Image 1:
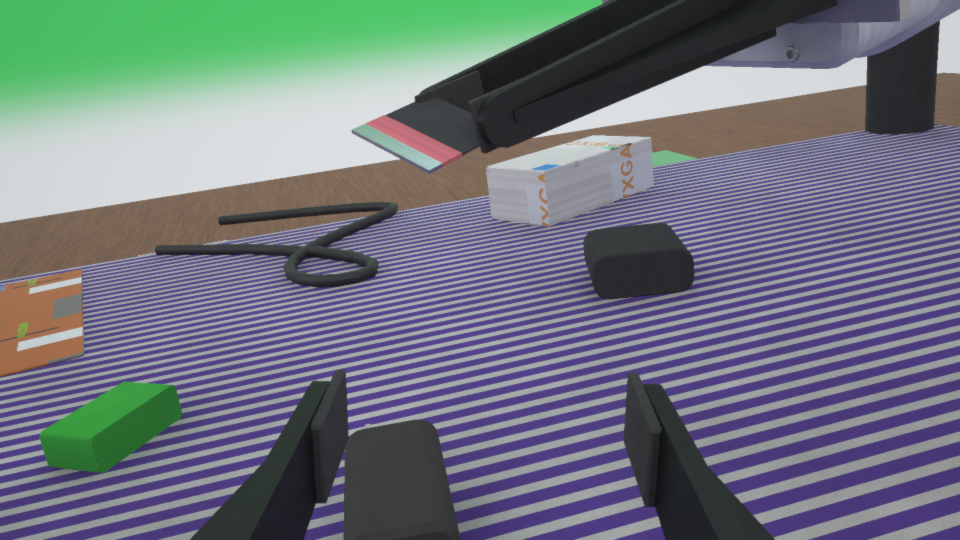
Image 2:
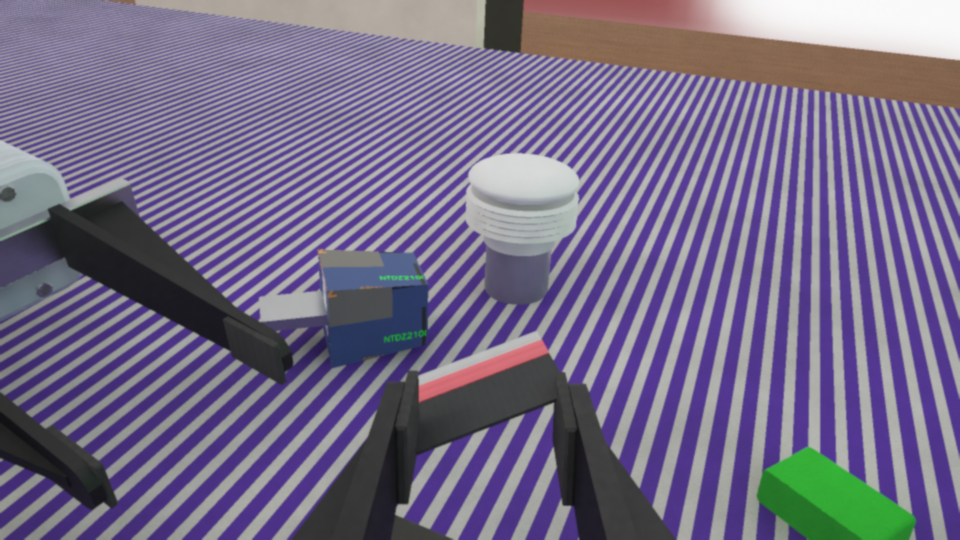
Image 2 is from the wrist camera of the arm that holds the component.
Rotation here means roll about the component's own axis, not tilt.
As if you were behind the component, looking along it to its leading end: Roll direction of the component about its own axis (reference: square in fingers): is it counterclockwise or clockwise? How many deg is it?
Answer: counterclockwise, 19°
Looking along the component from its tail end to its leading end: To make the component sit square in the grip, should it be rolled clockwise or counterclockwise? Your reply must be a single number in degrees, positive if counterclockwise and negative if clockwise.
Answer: -19
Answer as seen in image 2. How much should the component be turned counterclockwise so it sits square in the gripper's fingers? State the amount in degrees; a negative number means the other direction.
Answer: -19
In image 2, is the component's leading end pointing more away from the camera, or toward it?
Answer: away
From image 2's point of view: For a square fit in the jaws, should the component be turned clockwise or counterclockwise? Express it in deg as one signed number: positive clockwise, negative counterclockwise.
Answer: 19
